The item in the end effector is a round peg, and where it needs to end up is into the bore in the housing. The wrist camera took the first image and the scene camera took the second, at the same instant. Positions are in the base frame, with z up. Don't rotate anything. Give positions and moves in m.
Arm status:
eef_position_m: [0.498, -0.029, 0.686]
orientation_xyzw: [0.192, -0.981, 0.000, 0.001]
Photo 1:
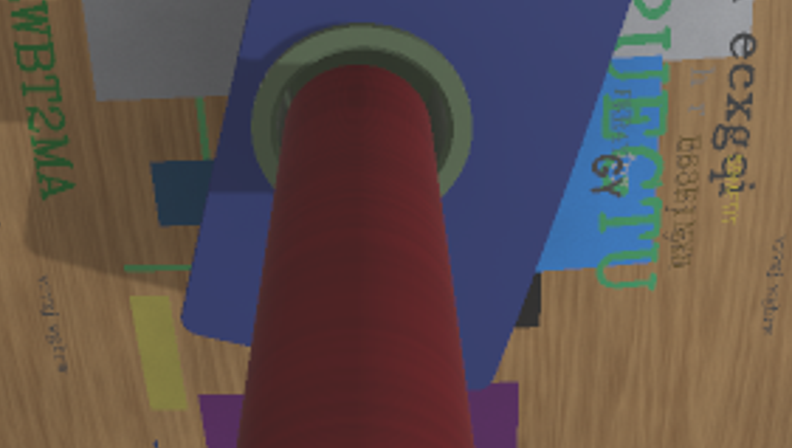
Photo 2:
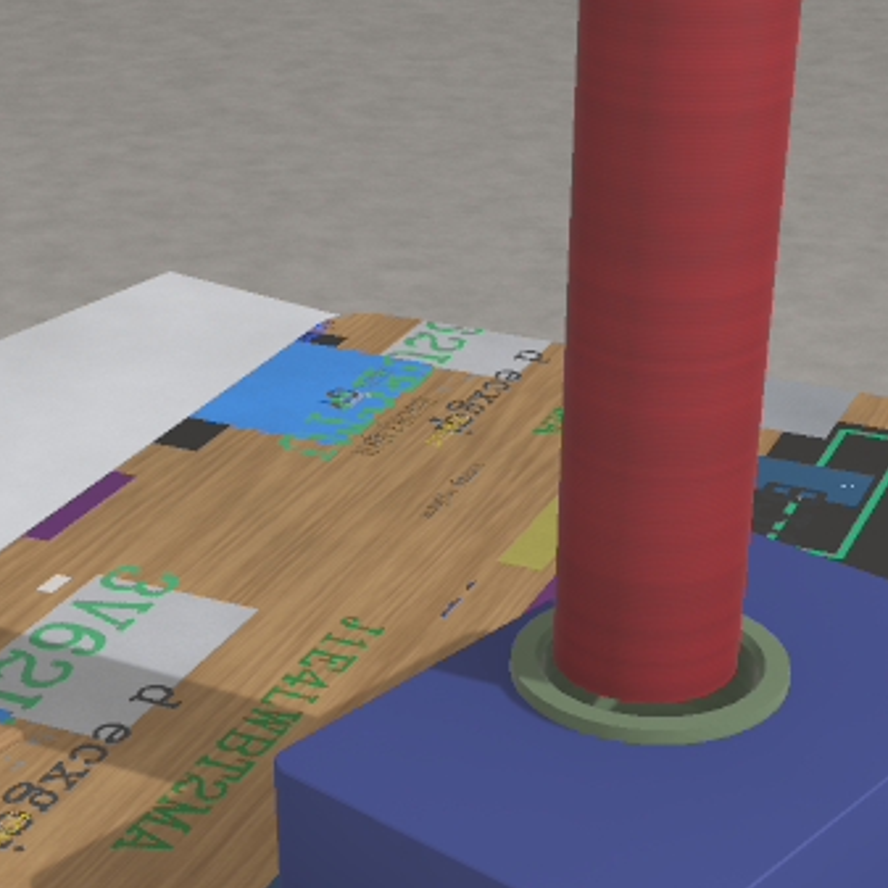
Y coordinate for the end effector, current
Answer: -0.029
